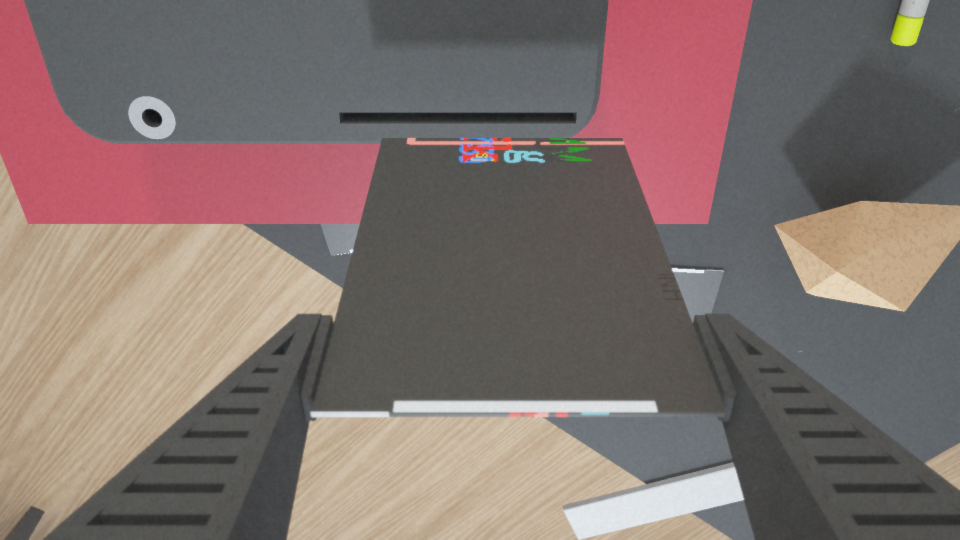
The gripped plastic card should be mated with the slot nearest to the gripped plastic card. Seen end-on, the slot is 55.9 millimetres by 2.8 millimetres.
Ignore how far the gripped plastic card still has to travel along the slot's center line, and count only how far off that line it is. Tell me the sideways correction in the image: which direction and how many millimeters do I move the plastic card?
Left, 10.2 mm
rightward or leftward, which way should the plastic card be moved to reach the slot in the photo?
leftward
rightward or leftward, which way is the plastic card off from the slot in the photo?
rightward
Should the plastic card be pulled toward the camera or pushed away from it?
pulled
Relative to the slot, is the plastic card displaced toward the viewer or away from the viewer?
Away from the viewer
